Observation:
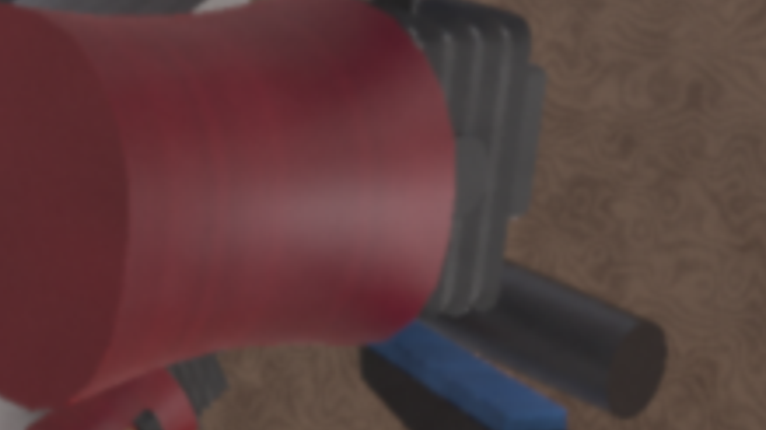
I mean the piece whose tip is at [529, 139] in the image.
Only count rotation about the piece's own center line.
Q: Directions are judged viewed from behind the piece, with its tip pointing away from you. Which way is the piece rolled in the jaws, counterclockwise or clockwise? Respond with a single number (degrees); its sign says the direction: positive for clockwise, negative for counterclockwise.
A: 9

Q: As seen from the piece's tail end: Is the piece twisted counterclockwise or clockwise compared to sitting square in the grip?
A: Clockwise

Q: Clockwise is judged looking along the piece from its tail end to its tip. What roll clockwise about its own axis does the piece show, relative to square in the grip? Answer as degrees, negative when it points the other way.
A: 9

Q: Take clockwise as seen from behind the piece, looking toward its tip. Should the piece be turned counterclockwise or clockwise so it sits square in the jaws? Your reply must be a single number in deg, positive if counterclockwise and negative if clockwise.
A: 9
